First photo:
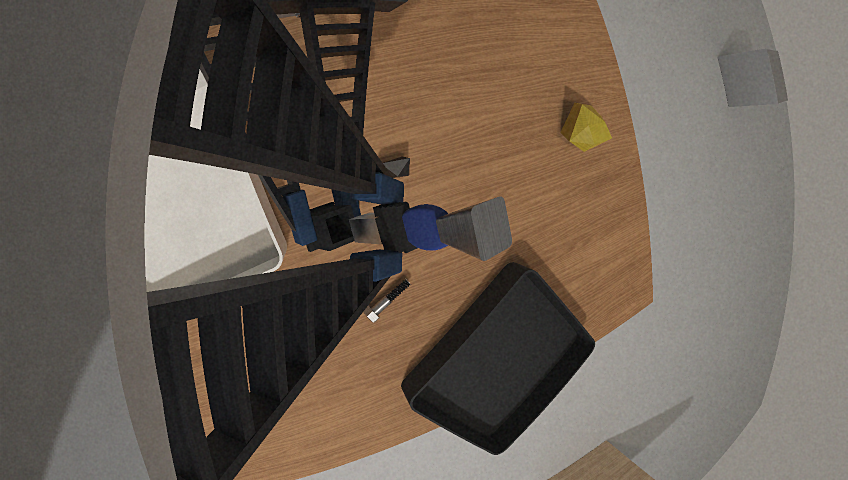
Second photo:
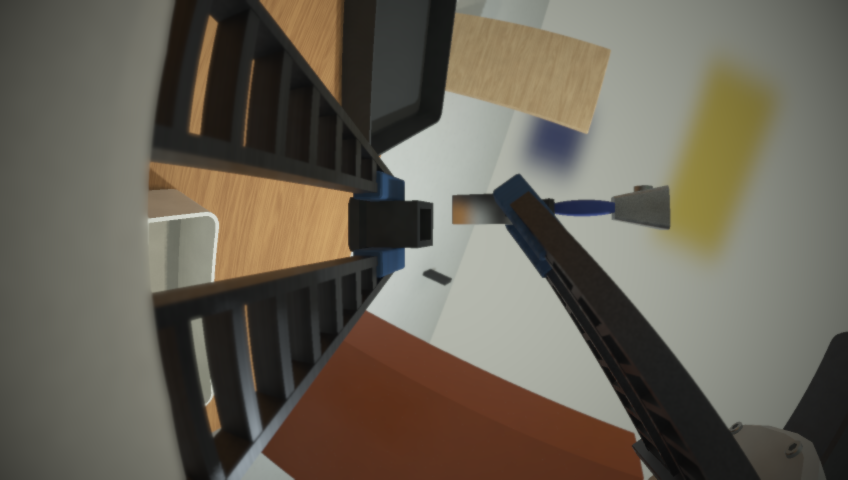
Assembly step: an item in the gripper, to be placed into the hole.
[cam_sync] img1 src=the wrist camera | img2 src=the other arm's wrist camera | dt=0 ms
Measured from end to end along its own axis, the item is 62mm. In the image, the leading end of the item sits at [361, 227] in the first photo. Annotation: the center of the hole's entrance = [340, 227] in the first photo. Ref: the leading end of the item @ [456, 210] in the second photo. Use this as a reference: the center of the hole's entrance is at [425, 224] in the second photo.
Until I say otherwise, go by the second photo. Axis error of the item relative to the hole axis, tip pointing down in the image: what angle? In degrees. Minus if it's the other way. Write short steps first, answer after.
Tip at [456, 210]
50 mm back along its center line: [623, 208]
If it were straight, that would be at [623, 211]
The difference has a component of 3.0 px up in the image
At about 3.53 px/mm, that's 3.0 / 3.53 = 0.8 mm
Its back end leans asin(0.8 / 50) = 1° that way, so its tip points down in the image
=> 1

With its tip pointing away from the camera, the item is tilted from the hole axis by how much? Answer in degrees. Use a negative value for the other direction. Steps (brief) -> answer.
Tip at [456, 210]
50 mm back along its center line: [623, 208]
If it were straight, that would be at [623, 211]
The difference has a component of 0.7 px towards the camera
At about 0.69 px/mm, that's 0.7 / 0.69 = 1.0 mm
Its back end leans asin(1.0 / 50) = 1° that way, so its tip points away from the camera
=> 1

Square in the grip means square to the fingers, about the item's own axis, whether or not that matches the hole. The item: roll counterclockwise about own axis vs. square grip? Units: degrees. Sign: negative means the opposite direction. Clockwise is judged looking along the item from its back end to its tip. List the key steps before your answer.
Across its tip, its midline runs from [455, 197] to [456, 224]
Square in the fingers, that would run from [457, 198] to [454, 223]
So it's rolled about 19° counterclockwise
=> 19

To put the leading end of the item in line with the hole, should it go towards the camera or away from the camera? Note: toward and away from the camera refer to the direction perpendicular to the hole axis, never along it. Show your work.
The second photo: tip at [456, 210], hole at [425, 224]
The first photo: tip at [361, 227], hole at [340, 227]
Let g be the gap along the axis, d the offset away from the second photo's camera, and s the offset downward in the second photo
s ≈ -4.2 mm
In the second photo it looks 9.1 mm out along the axis: 0.94 g + 0.34 d + 0.01 s = 9.1
In the first photo it looks -0.6 mm across the axis (down is positive): 0.92 d + 0.39 s = -0.6
Solving: g = 9.3 mm, d = 1.1 mm
=> towards

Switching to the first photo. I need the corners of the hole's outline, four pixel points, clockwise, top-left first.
[325, 219], [347, 211], [354, 235], [332, 244]

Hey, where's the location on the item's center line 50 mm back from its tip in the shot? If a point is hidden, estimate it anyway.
[455, 227]

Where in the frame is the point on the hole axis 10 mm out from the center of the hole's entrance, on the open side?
[351, 228]

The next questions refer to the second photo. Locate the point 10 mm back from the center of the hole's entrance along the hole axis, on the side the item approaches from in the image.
[457, 224]

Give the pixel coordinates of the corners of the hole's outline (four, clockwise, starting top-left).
[420, 207], [431, 208], [431, 239], [420, 240]

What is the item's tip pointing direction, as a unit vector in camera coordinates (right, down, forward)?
[-0.93, 0.00, 0.37]

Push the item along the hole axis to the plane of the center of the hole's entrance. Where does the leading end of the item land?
[427, 210]

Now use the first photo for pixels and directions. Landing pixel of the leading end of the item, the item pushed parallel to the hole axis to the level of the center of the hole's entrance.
[350, 226]

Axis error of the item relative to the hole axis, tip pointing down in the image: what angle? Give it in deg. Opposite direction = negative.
1
